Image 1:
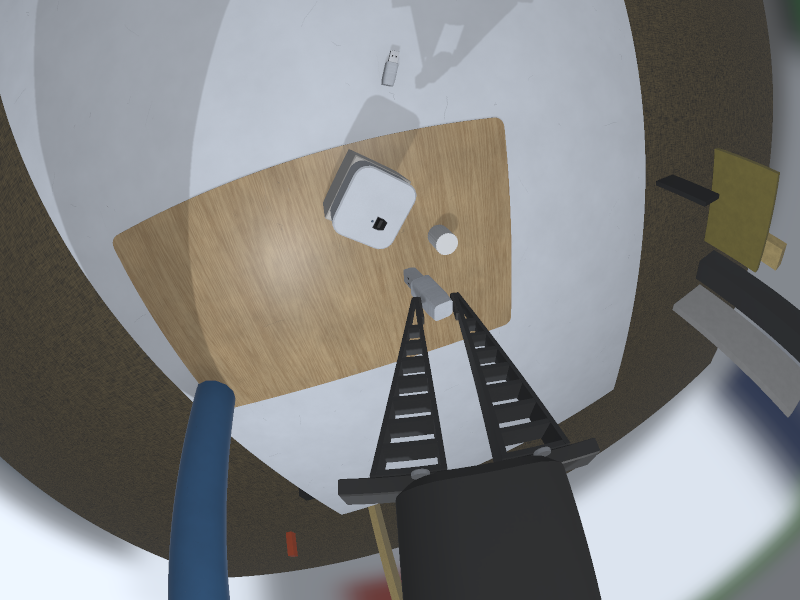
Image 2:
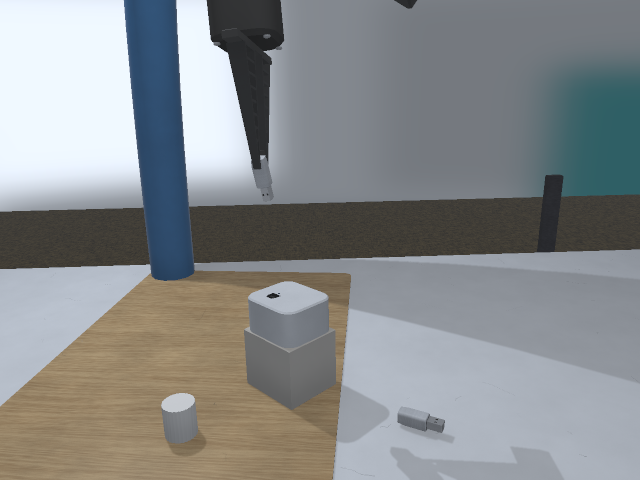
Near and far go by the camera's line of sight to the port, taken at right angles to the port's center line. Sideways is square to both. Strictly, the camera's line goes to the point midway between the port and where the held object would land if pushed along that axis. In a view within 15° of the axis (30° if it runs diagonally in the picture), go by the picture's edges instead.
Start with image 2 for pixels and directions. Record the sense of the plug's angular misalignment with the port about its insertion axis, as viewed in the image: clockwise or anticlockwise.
anticlockwise

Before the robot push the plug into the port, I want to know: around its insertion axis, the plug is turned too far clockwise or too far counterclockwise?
Too far counterclockwise

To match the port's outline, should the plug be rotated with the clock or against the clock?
with

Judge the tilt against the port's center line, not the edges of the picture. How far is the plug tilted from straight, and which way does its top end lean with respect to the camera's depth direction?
9 degrees, top end toward the camera

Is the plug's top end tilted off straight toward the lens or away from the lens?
Toward the lens, 9 degrees.

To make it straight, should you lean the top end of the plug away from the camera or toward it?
away

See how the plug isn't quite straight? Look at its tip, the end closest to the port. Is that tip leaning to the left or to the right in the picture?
Right

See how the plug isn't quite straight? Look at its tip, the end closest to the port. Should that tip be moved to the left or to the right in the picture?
Left

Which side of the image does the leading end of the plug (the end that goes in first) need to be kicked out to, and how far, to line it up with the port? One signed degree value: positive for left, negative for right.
10°
